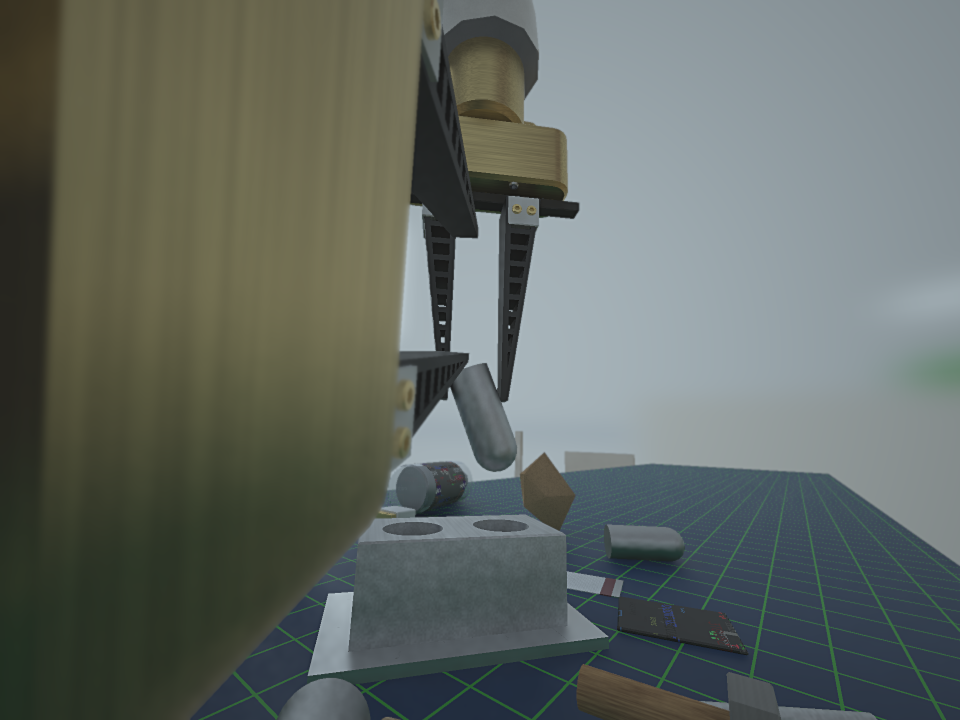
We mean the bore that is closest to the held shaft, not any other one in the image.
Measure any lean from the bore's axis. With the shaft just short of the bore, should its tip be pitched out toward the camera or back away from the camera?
Out toward the camera

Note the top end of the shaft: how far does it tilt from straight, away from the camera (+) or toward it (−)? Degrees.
-3°

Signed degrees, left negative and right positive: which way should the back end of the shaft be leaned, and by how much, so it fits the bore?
+22°
